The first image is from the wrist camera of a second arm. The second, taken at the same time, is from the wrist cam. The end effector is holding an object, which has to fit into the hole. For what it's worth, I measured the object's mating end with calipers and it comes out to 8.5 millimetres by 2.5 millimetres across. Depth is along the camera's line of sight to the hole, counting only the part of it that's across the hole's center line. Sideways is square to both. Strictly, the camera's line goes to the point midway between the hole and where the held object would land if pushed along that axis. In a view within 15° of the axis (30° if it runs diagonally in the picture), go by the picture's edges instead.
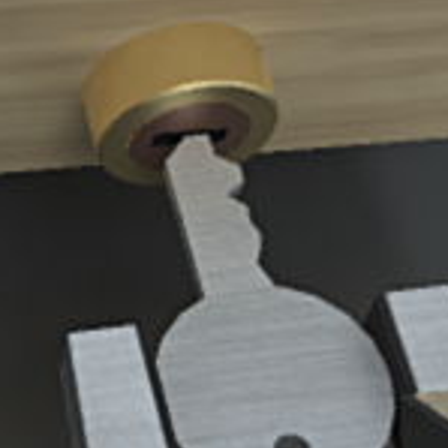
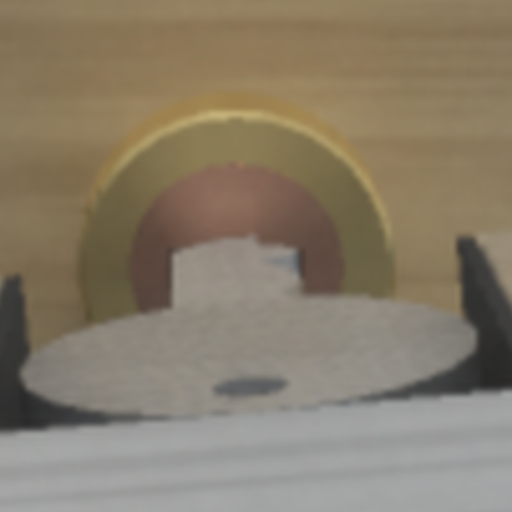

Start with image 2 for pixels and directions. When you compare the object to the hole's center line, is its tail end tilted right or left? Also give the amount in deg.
0°

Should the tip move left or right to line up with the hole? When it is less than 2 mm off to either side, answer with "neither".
neither

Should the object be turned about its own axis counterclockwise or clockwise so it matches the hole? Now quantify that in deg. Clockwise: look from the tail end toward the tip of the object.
Clockwise, 5°

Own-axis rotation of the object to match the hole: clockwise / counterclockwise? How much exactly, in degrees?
Clockwise, 5°

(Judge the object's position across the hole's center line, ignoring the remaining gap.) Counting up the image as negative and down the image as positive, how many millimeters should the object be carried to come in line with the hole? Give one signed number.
+1.2 mm

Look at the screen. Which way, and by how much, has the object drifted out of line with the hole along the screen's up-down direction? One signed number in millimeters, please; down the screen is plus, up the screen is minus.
-1.2 mm
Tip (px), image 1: (194, 141)
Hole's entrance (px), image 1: (189, 137)
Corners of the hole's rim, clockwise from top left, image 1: (155, 133), (229, 127), (222, 141), (149, 147)
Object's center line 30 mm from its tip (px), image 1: (262, 368)
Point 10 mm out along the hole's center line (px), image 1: (210, 208)
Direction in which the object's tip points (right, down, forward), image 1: [-0.11, -0.83, 0.54]
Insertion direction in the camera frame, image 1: [-0.11, -0.84, 0.54]
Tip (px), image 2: (237, 256)
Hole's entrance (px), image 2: (236, 268)
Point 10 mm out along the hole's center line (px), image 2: (239, 302)
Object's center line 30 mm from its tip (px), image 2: (248, 367)
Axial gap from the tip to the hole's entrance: 1.4 mm
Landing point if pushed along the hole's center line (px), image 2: (237, 252)
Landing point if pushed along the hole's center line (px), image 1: (191, 131)
